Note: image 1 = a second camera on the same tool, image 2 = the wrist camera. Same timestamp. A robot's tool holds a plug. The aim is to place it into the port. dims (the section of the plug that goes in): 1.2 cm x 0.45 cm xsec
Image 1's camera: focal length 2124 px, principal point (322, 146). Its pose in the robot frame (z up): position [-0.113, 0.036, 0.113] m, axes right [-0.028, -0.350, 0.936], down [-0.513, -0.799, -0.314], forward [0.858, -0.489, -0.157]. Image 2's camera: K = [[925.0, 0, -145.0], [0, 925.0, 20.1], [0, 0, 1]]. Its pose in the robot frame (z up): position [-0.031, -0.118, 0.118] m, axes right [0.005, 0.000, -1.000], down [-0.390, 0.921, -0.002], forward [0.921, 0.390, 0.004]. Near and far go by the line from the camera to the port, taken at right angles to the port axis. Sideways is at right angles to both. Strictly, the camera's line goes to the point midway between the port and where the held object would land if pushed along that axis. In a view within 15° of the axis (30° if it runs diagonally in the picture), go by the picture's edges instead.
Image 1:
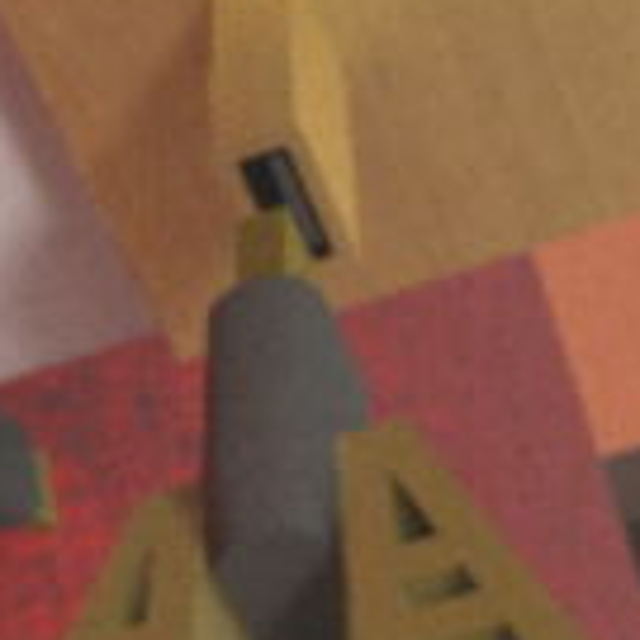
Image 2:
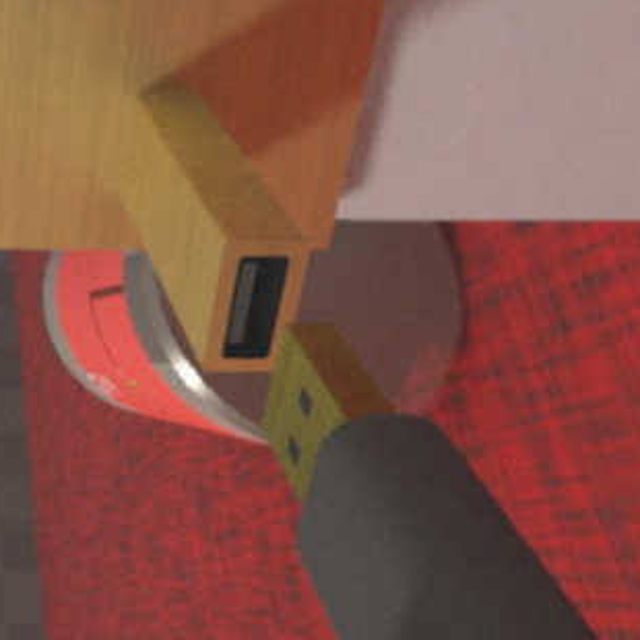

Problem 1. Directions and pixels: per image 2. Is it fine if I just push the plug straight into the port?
Yes. It's lined up and straight, so push it straight in.
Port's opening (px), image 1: (286, 209)
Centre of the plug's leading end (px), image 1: (286, 269)
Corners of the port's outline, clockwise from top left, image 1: (233, 161), (286, 143), (337, 255), (285, 272)
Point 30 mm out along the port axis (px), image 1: (293, 431)
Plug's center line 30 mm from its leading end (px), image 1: (292, 512)
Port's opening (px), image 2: (254, 308)
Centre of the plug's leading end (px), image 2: (296, 375)
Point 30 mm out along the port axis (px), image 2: (431, 606)
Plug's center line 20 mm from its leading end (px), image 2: (425, 590)
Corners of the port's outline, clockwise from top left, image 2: (239, 256), (290, 256), (269, 358), (220, 358)
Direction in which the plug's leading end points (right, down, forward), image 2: [0.00, -0.38, 0.93]
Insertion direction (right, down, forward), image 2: [0.00, -0.38, 0.93]
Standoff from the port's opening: 8.9 mm
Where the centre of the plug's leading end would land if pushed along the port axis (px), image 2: (256, 308)
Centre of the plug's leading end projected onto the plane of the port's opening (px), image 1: (284, 209)
